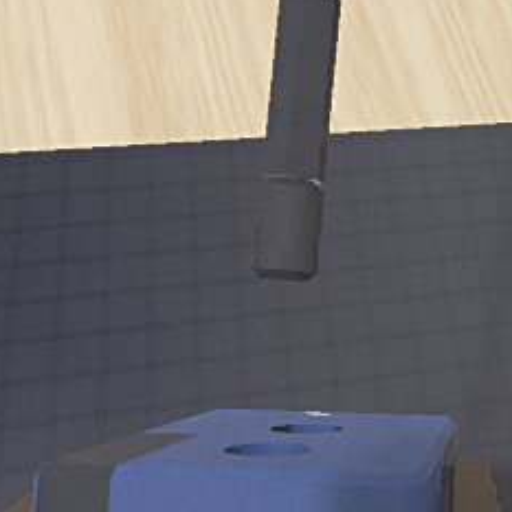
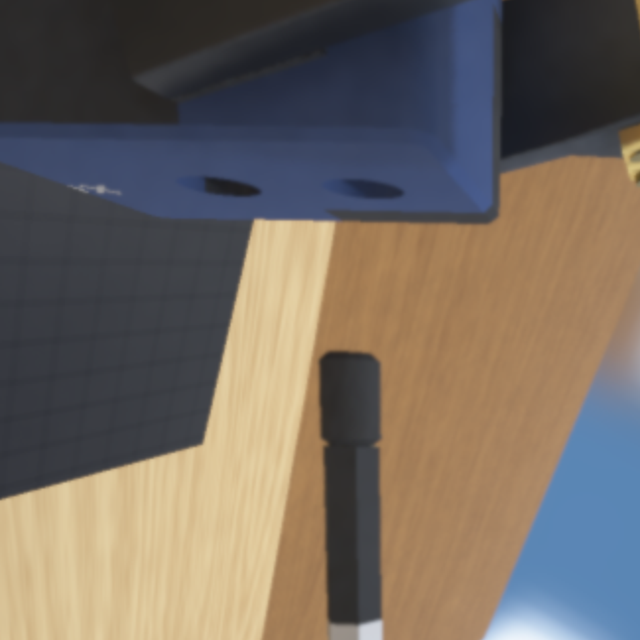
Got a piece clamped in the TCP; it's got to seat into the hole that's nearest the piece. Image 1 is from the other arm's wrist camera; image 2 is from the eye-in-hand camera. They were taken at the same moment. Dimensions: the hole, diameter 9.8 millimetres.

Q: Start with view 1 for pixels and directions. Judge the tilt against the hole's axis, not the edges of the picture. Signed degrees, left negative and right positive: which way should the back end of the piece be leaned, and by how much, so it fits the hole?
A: -2°
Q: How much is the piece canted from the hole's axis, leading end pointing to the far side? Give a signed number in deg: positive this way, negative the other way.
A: 1
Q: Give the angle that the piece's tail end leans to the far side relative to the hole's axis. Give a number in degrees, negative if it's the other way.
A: -1
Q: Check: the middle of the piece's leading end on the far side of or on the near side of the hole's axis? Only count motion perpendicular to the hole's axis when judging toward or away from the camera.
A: far side
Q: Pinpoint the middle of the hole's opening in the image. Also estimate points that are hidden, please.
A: [268, 449]
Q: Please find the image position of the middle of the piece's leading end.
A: [283, 279]
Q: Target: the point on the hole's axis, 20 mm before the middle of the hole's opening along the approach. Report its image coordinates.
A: [277, 277]
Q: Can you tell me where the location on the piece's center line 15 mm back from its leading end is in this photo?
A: [295, 156]
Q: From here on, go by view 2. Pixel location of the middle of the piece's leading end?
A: [349, 352]
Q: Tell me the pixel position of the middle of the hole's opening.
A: [363, 189]
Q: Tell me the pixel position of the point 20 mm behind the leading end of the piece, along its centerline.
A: [352, 506]
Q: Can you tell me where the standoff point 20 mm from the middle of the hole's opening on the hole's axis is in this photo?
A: [367, 354]
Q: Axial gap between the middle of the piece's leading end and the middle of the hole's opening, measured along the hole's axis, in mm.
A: 19.9 mm
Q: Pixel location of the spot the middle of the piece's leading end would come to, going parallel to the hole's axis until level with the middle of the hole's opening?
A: [345, 189]
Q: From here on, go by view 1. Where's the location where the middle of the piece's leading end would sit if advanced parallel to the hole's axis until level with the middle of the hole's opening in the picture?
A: [274, 446]
